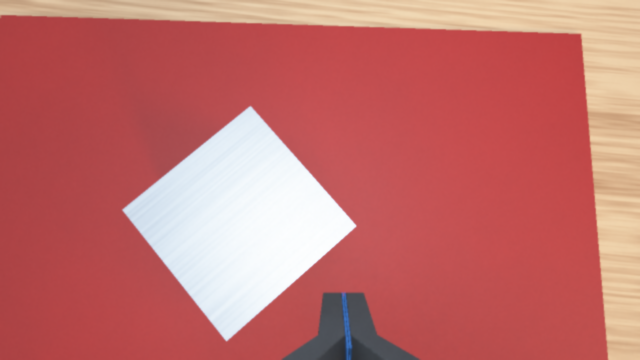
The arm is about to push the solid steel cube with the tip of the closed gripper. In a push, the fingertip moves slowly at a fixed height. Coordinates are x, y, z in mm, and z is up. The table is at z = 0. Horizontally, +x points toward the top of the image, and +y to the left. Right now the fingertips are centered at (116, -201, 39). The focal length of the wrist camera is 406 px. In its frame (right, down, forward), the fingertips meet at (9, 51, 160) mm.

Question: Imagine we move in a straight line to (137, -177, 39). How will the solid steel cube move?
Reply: It slides along with almost no turn.

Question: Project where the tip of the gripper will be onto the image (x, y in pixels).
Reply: (282, 255)
